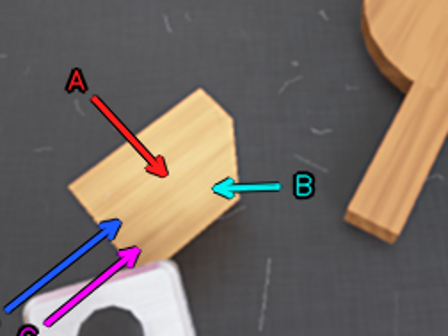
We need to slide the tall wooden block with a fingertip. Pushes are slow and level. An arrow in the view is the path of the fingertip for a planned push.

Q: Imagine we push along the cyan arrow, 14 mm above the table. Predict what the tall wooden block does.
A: It slides, and turns counterclockwise by about 15° (seen from above).
